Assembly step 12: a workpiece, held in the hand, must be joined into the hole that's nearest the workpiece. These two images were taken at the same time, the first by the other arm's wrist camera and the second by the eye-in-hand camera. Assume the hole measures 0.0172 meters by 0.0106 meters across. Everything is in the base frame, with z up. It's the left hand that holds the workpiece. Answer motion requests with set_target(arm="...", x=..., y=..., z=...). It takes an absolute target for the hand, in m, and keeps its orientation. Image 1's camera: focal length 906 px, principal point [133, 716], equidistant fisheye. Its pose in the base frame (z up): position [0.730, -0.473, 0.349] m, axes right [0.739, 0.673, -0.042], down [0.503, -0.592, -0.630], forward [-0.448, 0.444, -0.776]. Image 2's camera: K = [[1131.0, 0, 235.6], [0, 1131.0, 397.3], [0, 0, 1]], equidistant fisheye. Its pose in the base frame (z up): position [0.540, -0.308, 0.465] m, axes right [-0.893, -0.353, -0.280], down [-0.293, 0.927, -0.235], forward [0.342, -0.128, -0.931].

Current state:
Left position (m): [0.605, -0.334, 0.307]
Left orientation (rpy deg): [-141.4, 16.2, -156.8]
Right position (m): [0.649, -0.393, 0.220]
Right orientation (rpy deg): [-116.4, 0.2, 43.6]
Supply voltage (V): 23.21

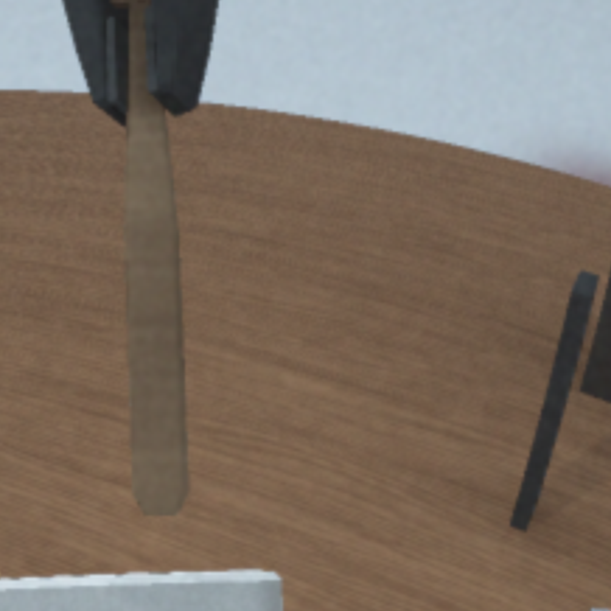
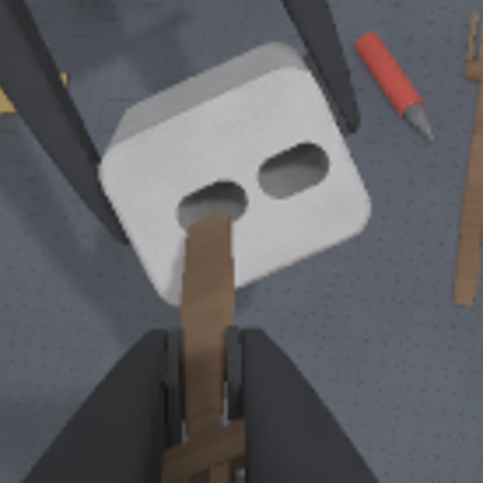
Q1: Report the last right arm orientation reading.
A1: [-116.4, 0.2, 43.6]
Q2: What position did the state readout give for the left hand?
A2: [0.605, -0.334, 0.307]
